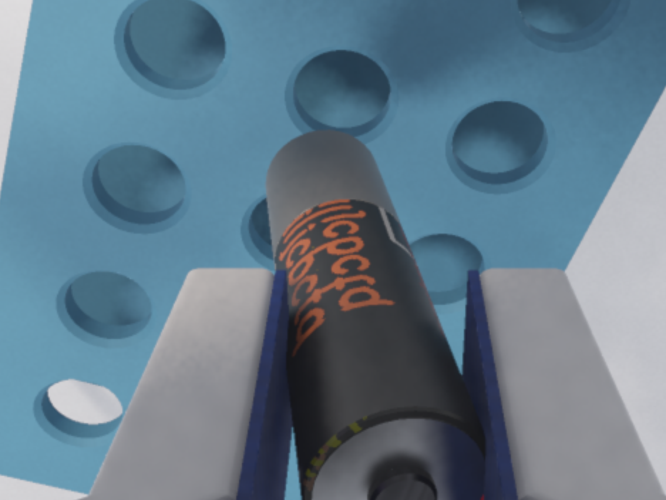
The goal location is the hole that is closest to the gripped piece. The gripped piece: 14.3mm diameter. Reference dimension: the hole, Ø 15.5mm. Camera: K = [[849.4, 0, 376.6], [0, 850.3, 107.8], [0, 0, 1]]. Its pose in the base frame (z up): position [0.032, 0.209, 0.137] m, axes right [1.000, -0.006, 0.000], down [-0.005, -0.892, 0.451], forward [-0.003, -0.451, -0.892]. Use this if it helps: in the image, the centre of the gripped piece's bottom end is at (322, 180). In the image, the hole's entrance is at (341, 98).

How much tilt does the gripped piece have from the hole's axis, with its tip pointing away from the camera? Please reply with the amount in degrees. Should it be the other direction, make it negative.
+6.0

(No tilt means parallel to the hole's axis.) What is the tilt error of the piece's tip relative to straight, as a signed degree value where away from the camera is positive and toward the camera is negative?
+6.0°

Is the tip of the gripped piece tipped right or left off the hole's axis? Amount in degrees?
left, 9.3°

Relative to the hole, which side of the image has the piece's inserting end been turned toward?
Left

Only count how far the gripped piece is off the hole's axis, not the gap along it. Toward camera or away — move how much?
1.8 mm away from the camera.

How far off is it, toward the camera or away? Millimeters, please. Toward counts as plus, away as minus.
+1.8 mm

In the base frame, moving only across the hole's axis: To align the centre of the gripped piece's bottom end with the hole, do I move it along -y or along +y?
-y

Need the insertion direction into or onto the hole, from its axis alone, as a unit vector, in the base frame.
[0.00, 0.00, -1.00]

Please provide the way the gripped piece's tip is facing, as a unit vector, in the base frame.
[-0.17, -0.08, -0.98]

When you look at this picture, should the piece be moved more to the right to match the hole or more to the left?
right

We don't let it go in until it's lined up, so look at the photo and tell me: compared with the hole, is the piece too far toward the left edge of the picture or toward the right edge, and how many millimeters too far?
Toward the left edge, 1.6 mm

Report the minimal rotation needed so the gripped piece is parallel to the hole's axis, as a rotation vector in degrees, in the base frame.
[5, -10, 0]
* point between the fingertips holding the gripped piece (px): (377, 342)
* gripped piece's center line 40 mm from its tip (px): (376, 396)
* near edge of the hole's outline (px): (346, 53)
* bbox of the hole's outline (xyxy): [292, 53, 391, 141]
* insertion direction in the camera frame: [0.00, -0.45, 0.89]
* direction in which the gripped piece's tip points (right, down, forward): [-0.17, -0.37, 0.91]
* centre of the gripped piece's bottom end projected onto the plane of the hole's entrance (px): (332, 87)
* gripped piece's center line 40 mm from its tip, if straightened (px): (295, 432)
